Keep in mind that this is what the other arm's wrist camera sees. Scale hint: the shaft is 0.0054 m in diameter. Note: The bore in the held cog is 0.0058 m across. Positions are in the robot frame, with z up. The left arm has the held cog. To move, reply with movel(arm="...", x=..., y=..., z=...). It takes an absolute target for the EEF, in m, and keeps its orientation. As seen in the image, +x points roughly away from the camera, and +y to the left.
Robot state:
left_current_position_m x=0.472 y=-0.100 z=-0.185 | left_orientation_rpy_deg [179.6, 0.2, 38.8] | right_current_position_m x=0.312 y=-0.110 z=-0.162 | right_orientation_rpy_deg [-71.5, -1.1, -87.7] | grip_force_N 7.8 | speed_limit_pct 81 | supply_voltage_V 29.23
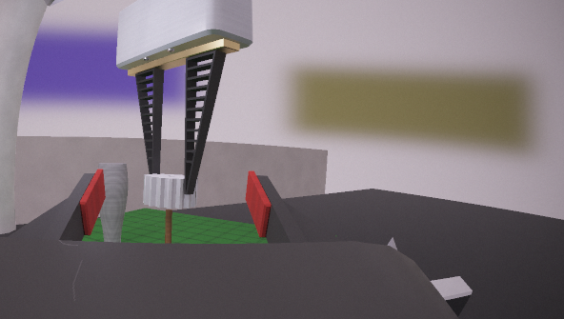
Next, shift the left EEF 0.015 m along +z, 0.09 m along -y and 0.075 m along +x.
movel(arm="left", x=0.547, y=-0.190, z=-0.170)
